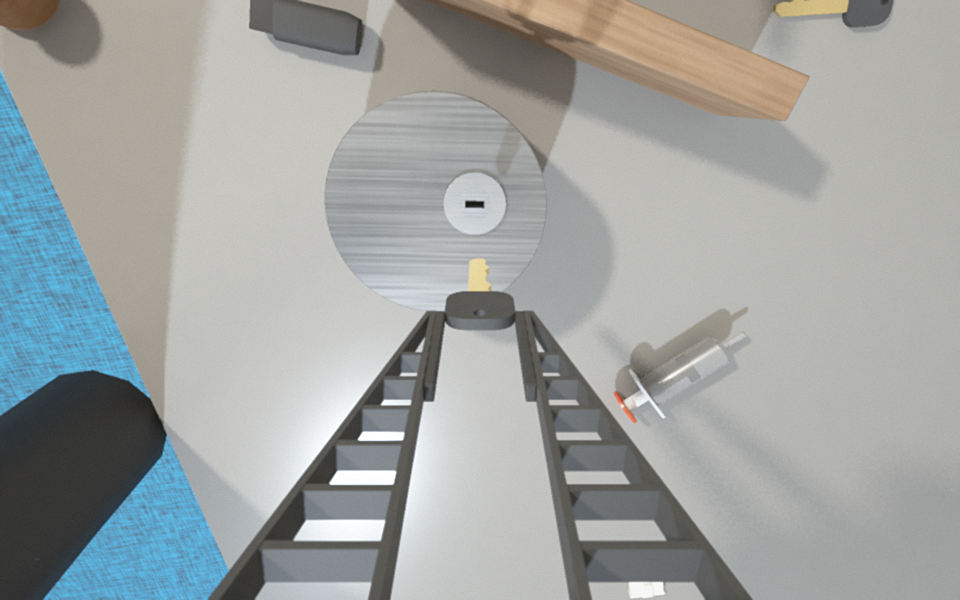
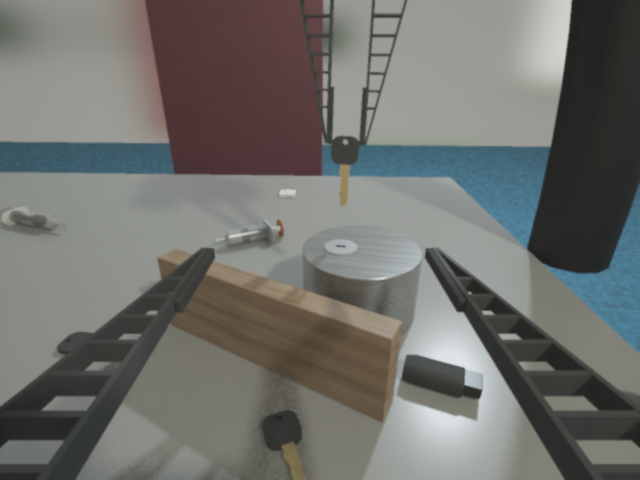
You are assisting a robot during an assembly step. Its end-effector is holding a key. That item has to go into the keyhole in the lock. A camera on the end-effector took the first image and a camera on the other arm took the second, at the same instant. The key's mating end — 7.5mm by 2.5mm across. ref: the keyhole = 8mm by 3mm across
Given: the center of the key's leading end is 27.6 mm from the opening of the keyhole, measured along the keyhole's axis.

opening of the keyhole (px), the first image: (474, 204)
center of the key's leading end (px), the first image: (480, 261)
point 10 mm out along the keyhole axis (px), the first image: (474, 209)
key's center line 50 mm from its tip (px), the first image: (480, 319)
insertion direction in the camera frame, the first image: [-0.02, -0.37, 0.93]
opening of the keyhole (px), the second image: (340, 246)
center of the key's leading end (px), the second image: (342, 205)
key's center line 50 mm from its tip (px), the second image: (345, 140)
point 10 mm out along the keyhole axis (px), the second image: (341, 234)
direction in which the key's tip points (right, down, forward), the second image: [-0.02, 0.92, 0.40]
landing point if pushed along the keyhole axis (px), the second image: (341, 237)
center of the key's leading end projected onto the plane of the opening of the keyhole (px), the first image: (478, 241)

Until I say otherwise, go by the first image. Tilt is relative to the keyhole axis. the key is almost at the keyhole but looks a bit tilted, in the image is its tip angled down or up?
its tip is angled up.

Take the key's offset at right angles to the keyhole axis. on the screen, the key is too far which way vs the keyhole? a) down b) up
a

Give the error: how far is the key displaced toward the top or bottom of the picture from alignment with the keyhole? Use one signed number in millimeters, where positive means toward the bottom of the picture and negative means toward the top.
+15.8 mm

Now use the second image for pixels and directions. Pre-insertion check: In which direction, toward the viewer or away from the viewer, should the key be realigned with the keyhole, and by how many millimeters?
Toward the viewer, 15.9 mm
